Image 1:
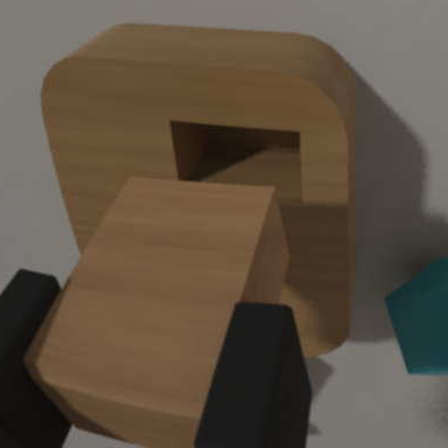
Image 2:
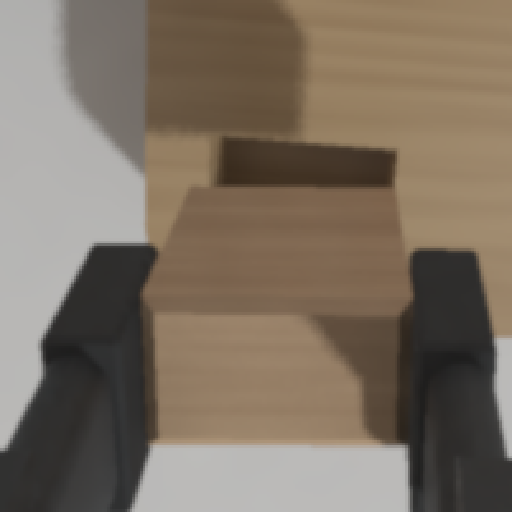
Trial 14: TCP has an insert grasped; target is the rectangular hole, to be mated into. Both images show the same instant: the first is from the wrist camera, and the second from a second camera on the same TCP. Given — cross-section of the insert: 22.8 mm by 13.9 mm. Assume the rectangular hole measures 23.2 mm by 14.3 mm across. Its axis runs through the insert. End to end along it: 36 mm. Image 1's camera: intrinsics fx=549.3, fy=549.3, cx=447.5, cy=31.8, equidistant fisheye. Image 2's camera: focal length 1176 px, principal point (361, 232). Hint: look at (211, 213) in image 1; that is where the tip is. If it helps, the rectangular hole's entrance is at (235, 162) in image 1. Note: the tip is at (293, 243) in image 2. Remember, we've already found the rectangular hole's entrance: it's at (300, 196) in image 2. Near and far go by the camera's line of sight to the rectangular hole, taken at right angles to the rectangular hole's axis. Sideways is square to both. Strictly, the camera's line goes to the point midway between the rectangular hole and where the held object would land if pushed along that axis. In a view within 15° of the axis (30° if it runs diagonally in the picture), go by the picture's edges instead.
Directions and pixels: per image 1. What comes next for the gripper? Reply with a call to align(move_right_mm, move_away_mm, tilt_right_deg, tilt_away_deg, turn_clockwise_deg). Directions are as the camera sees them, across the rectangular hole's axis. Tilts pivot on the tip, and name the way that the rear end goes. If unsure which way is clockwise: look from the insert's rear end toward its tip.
align(-0.1, -0.1, -2, -5, 4)
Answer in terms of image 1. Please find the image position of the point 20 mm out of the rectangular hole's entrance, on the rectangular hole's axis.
(201, 234)
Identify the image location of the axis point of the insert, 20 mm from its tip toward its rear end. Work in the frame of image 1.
(169, 316)
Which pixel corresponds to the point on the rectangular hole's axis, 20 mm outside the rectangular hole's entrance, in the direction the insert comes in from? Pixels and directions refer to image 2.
(290, 264)
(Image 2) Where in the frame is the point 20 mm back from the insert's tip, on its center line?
(285, 308)
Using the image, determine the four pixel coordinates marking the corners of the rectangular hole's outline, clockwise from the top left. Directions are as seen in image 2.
(210, 135), (398, 150), (387, 255), (206, 241)
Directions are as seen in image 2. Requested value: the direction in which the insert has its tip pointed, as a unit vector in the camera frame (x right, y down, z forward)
[-0.02, -0.31, 0.95]
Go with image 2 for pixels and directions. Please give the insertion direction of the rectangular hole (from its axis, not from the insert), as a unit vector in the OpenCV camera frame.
[0.01, -0.40, 0.92]
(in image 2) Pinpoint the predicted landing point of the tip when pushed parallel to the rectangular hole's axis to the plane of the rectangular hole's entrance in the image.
(300, 195)
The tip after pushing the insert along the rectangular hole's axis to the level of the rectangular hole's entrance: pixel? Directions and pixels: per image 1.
(235, 163)
